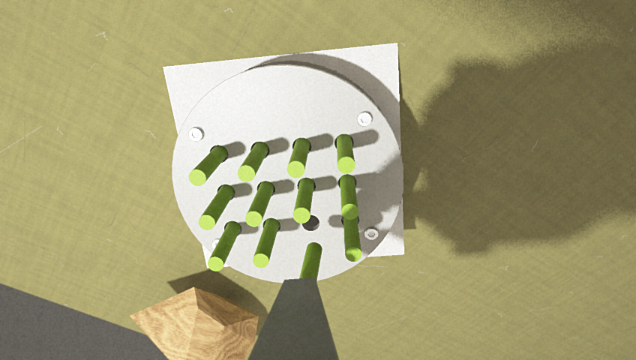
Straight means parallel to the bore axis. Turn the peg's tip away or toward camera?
away
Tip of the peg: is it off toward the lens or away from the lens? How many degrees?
Toward the lens, 3°
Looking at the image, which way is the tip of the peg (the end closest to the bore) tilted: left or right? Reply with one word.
right
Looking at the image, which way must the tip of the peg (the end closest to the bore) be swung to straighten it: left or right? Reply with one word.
left
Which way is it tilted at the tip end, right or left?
right
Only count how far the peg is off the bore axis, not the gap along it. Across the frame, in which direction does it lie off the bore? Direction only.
right
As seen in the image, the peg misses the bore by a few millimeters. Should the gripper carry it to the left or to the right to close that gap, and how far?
To the left, 2.9 mm
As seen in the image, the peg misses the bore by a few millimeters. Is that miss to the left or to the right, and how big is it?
To the right, 2.9 mm
